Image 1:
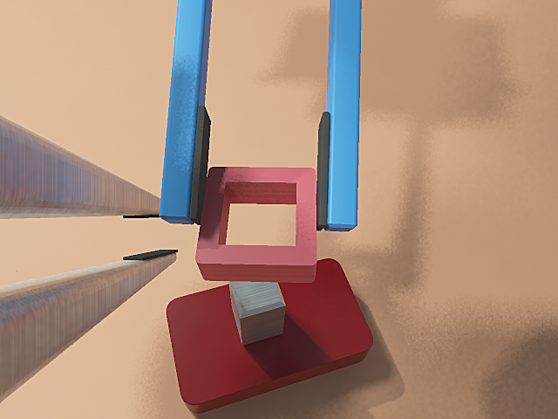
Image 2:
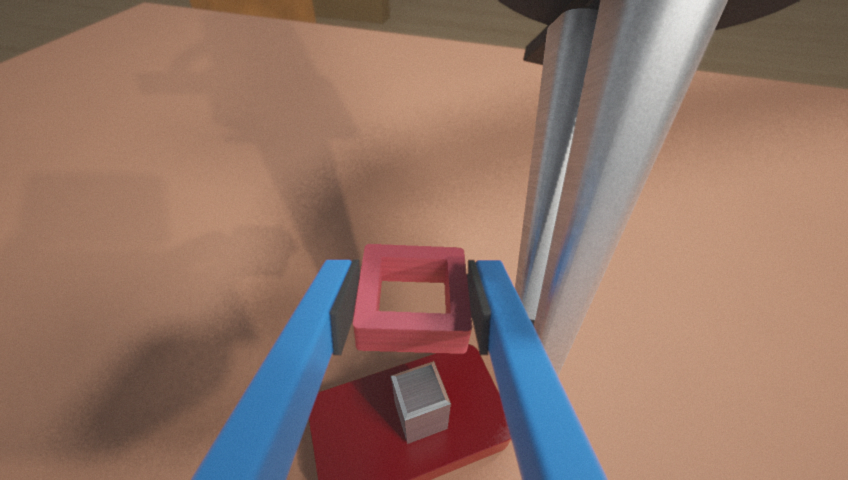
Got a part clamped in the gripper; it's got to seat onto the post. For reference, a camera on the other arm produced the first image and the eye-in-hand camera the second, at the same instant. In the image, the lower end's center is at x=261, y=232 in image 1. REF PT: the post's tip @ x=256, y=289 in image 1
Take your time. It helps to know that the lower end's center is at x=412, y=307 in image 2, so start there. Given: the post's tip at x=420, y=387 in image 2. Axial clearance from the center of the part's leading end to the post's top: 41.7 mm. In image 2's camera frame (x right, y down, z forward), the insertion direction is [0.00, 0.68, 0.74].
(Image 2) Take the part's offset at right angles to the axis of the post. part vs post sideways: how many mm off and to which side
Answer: 1.6 mm, left

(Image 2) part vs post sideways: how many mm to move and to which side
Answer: 1.6 mm, right
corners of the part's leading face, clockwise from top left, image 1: x=214, y=188, x=314, y=190, x=315, y=283, x=201, y=281
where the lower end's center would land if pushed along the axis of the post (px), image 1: x=260, y=302

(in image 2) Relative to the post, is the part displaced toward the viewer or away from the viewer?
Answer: Away from the viewer

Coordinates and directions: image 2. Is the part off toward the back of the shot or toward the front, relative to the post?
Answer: Toward the back
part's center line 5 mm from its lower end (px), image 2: x=413, y=295
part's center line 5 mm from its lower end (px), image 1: x=260, y=222
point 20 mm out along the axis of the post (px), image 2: x=419, y=360
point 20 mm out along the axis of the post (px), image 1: x=256, y=259
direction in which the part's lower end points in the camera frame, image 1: [0.03, 0.54, 0.84]
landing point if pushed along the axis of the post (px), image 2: x=415, y=374

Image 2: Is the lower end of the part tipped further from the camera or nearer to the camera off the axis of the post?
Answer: nearer

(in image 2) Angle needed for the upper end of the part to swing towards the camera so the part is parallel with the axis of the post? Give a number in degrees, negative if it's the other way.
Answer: +4

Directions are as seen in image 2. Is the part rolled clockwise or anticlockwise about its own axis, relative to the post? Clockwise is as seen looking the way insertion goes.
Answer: clockwise

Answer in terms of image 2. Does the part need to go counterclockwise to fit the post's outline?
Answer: Yes

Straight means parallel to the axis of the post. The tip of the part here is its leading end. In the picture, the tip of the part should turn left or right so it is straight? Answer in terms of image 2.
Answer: right

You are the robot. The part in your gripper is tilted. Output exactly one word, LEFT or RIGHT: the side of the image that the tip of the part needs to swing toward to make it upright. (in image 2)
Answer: RIGHT
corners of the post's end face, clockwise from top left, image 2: x=395, y=376, x=431, y=364, x=445, y=399, x=407, y=413
